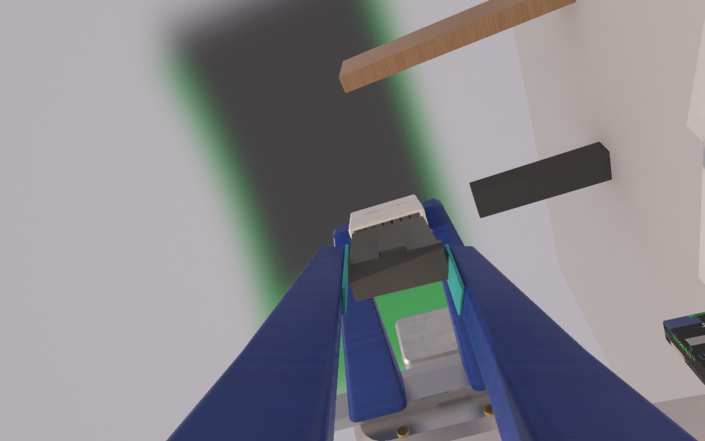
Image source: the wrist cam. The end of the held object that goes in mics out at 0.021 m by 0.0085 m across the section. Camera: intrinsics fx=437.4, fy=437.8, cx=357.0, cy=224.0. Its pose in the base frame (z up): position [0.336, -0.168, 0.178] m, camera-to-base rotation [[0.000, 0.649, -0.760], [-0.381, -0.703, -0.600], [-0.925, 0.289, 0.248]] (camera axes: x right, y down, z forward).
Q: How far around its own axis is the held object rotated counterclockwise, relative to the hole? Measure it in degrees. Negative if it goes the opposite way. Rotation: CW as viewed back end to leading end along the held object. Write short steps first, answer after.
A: Across its leading end, its midline runs from (355,247) to (425,229)
Matched to the hole, that would run from (356,248) to (425,228)
So it's rolled about 2° clockwise
=> -2

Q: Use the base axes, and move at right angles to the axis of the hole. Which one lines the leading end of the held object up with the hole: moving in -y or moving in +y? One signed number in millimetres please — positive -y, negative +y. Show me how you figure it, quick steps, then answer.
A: Move right ≈ 0.2 mm, along [-0.09, -0.18, -0.98]
Move away from the camera ≈ 1.2 mm, along [0.44, -0.89, 0.13]
y: 0.2 × -0.18 + 1.2 × -0.89 = -1.1 mm
=> +1.1

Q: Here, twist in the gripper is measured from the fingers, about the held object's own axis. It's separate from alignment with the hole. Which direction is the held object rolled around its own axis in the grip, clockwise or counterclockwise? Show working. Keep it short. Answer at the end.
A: Across its leading end, its midline runs from (355,247) to (425,229)
Square in the fingers, that would run from (354,238) to (426,238)
So it's rolled about 14° counterclockwise
=> counterclockwise

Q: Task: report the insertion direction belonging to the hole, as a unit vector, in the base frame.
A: [-0.90, -0.42, 0.16]

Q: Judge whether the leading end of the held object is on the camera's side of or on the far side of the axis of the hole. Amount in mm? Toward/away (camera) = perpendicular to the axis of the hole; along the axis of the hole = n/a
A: 1.2 mm to the camera's side

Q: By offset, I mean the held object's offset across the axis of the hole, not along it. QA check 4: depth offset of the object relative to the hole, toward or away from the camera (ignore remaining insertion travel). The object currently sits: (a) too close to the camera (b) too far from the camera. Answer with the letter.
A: a

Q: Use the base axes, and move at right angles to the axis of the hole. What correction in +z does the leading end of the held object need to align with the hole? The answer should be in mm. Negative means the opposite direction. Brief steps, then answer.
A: Move right ≈ 0.2 mm, along [-0.09, -0.18, -0.98]
Move away from the camera ≈ 1.2 mm, along [0.44, -0.89, 0.13]
z: 0.2 × -0.98 + 1.2 × 0.13 = 0.0 mm
=> 0.0

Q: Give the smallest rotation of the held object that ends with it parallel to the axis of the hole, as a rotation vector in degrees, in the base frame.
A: [0, 0, 0]
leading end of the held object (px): (390,238)
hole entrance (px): (390,235)
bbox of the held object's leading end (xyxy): [351, 215, 429, 260]
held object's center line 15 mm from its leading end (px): (394,254)
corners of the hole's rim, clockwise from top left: (352,231), (420,211), (428,239), (361,258)
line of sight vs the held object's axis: 16°
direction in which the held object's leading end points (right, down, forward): [0.01, -0.24, 0.97]
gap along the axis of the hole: 7.6 mm
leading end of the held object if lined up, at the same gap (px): (392,242)
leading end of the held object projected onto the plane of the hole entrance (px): (389,231)
